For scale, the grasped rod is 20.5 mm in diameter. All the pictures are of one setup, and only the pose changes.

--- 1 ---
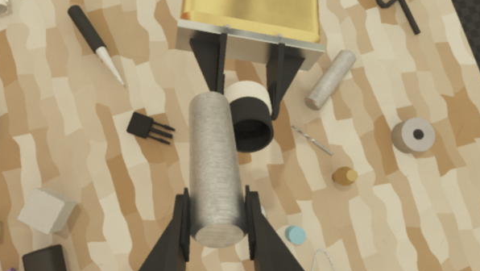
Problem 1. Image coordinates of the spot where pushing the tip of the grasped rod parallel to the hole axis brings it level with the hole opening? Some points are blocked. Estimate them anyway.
(209, 103)

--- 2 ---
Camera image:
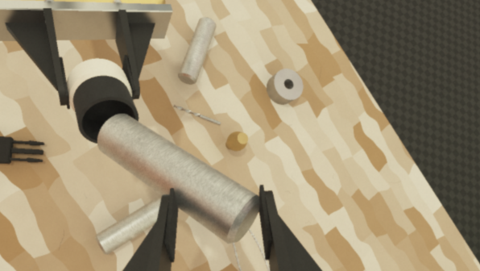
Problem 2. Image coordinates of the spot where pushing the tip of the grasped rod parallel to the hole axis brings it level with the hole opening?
(111, 126)

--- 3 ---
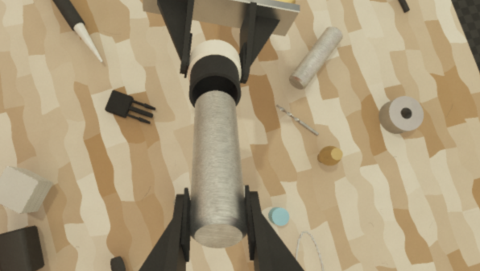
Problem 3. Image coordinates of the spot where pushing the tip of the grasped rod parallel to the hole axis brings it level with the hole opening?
(214, 95)

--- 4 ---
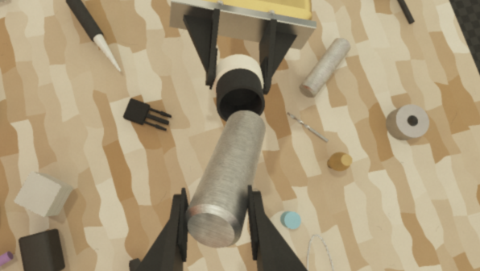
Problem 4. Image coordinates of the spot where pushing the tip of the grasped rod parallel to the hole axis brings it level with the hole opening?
(243, 104)

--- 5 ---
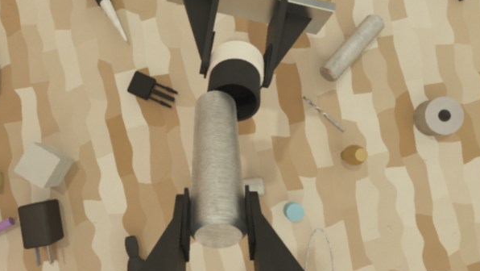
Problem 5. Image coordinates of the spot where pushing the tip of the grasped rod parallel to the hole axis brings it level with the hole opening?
(215, 103)

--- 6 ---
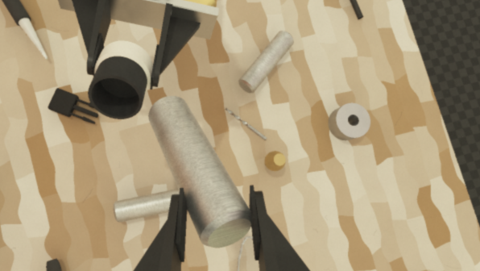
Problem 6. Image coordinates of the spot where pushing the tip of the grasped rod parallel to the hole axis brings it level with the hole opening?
(168, 103)

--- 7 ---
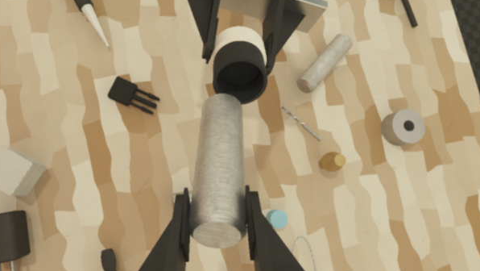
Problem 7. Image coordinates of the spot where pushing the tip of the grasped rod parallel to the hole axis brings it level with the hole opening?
(222, 99)

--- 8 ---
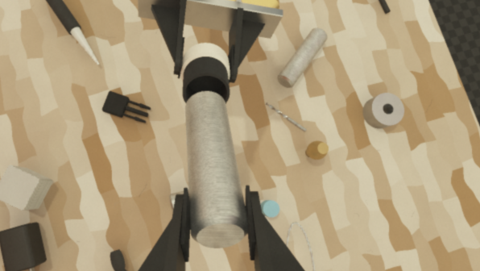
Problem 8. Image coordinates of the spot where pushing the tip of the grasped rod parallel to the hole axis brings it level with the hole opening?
(204, 80)
